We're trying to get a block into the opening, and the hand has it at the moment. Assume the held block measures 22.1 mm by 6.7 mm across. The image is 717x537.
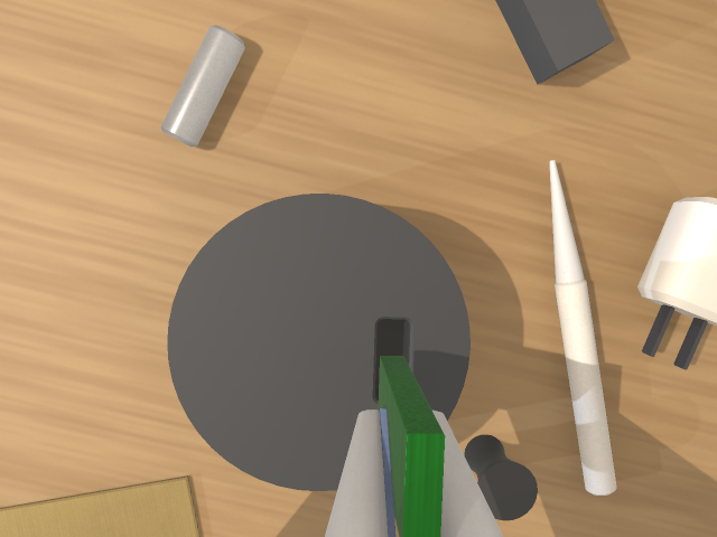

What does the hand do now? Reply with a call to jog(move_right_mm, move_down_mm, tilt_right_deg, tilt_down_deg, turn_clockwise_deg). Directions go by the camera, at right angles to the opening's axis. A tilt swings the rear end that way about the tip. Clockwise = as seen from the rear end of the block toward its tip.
jog(2.0, -5.6, -1, 0, 0)
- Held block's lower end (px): (390, 395)
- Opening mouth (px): (392, 361)
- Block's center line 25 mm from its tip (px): (401, 427)
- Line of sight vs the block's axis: 18 degrees
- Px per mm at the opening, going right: 3.4

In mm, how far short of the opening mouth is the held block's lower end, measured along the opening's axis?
Can't tell exactly when looking along the axis: about 3 to 22 mm. A side view would help.
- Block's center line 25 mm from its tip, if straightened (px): (400, 426)
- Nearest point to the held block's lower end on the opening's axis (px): (398, 375)
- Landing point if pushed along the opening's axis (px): (386, 379)
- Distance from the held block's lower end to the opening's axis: 6 mm
